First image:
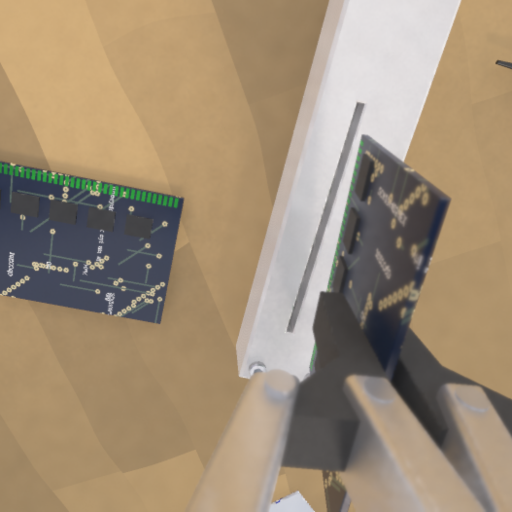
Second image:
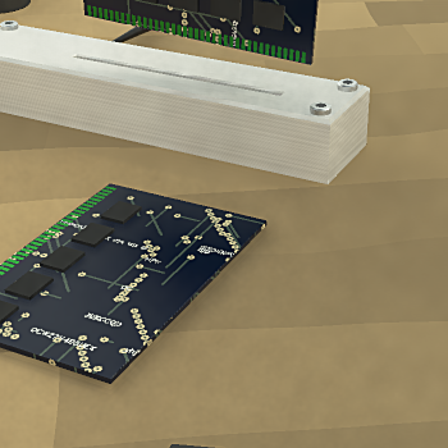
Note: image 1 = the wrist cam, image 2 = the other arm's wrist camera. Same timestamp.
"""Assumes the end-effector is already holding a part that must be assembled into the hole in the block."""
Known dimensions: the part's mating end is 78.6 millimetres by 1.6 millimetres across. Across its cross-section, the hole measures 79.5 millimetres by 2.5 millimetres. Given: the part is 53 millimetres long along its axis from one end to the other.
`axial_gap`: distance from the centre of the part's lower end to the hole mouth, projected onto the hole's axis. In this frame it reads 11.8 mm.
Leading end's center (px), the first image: [334, 265]
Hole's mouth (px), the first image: [322, 227]
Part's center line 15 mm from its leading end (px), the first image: [343, 292]
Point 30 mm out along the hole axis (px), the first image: [354, 264]
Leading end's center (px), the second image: [195, 38]
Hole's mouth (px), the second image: [172, 73]
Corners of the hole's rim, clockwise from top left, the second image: [74, 56], [78, 54], [280, 91], [276, 94]
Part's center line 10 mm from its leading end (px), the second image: [195, 9]
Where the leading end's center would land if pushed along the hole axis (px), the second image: [197, 74]
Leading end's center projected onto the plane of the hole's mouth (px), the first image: [324, 251]
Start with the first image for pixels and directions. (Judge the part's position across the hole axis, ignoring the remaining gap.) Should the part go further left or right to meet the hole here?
left
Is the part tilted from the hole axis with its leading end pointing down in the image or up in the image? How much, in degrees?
Up, 5 deg
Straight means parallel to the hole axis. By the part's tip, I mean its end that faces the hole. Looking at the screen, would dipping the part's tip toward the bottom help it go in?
Yes
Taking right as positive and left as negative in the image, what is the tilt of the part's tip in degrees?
8°
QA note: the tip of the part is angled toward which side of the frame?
Right
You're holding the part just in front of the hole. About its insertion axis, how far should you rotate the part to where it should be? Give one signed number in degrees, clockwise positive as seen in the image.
+7°
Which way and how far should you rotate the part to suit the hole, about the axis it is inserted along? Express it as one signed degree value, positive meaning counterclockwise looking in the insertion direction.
-7°
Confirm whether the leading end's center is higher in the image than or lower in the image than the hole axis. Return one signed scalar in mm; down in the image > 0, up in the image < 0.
8.1
